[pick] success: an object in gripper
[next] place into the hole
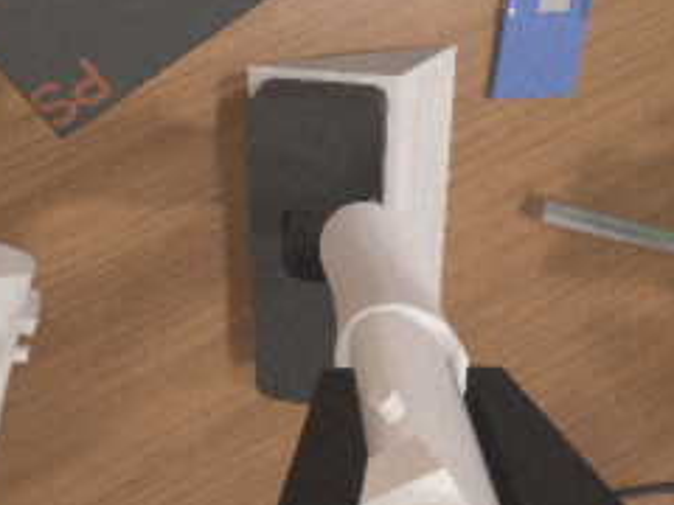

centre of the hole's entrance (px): [304, 247]
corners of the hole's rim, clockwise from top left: [279, 208], [329, 214], [329, 284], [281, 278]
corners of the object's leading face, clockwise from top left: [325, 213], [369, 190], [407, 255], [363, 277]
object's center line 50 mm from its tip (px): [420, 434]
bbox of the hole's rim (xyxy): [279, 208, 329, 284]
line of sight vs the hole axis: 36 deg
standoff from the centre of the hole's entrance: 0.0062 m
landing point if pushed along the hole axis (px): [370, 217]

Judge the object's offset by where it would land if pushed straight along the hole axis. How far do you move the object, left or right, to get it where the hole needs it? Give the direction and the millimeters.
11.2 mm left

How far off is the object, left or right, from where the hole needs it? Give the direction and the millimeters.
11.2 mm right

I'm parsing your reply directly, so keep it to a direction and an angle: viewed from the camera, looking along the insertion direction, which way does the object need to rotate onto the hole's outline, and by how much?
clockwise 29°

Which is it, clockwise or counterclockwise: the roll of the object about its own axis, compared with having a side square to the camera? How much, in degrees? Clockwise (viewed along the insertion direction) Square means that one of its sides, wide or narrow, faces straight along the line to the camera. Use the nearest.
counterclockwise, 14 deg

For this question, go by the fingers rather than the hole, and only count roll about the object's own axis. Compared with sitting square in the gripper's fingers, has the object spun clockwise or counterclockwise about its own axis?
counterclockwise

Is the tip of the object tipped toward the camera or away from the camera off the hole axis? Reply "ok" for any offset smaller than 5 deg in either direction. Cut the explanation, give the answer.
away

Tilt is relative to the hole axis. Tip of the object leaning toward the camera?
No

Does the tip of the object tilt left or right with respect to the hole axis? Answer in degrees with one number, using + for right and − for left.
-13

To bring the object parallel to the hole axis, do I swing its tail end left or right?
left

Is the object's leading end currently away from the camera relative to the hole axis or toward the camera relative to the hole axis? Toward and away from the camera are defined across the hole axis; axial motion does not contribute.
toward
